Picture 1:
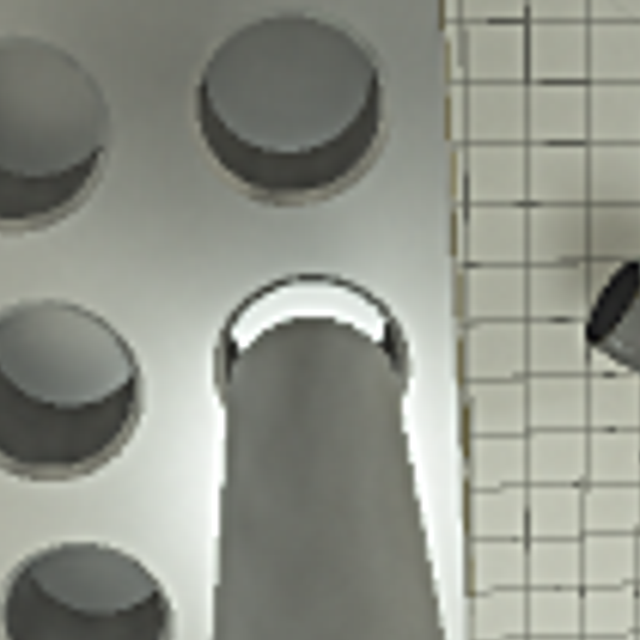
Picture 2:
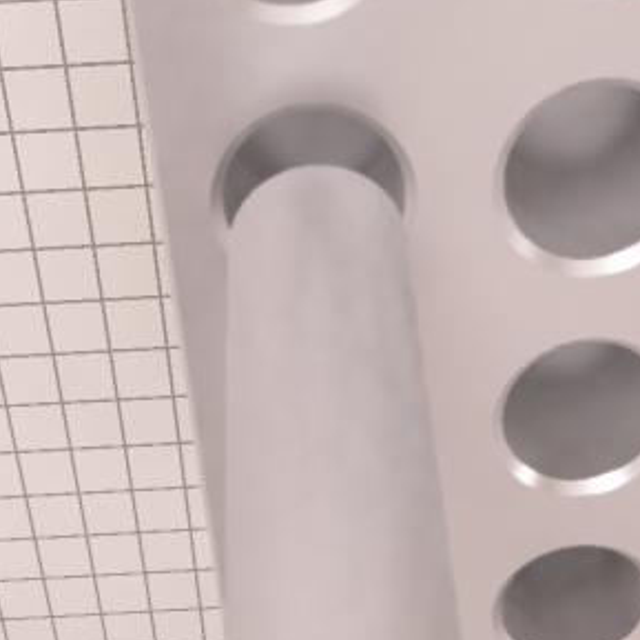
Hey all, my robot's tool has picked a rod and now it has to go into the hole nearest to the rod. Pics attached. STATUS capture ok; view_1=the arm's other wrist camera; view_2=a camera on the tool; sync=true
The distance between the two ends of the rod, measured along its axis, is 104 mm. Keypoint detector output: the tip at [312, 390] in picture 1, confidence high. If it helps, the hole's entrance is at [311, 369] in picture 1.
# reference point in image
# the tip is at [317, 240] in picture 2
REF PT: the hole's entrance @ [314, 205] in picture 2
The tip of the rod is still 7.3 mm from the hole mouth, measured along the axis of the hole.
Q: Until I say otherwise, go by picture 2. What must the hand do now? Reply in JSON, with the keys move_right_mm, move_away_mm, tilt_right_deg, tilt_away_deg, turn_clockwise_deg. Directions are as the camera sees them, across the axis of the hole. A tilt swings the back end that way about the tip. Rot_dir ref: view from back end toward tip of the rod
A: {"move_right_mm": -0.1, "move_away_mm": -0.2, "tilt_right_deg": 0, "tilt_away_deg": 0, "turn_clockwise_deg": 0}
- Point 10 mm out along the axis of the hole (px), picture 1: [313, 400]
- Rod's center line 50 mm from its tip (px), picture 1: [325, 601]
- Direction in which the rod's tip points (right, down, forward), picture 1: [-0.02, -0.52, 0.85]
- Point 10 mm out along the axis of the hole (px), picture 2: [317, 252]
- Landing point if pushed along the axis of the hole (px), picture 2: [315, 206]
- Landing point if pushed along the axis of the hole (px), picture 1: [310, 367]
